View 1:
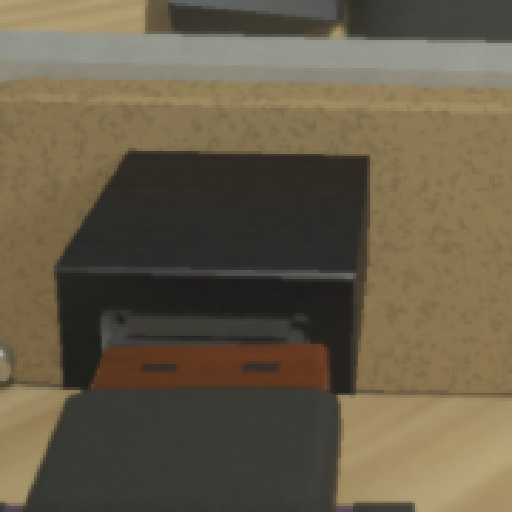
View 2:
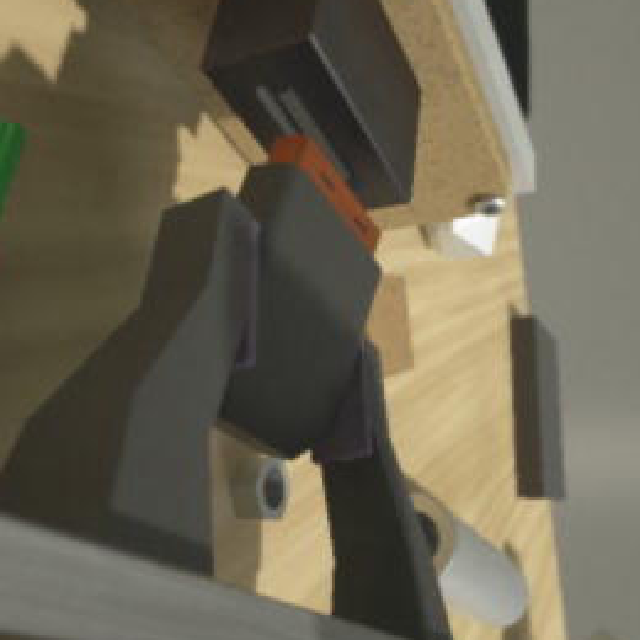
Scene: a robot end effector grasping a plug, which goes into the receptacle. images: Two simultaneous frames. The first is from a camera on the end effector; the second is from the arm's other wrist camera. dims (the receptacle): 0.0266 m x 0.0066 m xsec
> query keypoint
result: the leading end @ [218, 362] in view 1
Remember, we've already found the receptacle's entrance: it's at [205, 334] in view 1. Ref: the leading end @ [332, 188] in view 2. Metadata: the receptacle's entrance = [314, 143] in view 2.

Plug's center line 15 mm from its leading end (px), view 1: [184, 504]
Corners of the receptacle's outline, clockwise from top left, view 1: [100, 309], [310, 314], [310, 359], [102, 355]
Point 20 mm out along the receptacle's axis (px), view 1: [154, 487]
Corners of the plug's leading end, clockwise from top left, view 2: [272, 135], [308, 132], [384, 234], [351, 234]
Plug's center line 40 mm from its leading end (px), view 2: [247, 434]
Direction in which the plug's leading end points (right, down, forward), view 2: [0.31, -0.89, 0.33]
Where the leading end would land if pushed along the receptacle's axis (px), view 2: [337, 154]
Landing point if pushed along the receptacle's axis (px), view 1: [231, 318]

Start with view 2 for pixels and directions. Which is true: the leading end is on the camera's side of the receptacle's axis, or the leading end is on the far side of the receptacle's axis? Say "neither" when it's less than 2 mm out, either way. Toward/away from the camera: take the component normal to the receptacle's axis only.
neither

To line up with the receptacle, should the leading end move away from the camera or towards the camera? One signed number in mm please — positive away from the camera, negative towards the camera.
-1.5

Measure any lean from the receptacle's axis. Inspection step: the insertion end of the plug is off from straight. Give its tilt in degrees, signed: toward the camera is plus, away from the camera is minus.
7°

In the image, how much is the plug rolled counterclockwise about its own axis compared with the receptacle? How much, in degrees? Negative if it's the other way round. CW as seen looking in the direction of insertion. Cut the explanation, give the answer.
+1

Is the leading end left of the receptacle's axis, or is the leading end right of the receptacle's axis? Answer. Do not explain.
Right

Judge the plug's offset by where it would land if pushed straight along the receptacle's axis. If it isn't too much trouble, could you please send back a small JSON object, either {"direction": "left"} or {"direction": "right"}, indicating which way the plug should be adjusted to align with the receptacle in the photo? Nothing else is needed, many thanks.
{"direction": "left"}
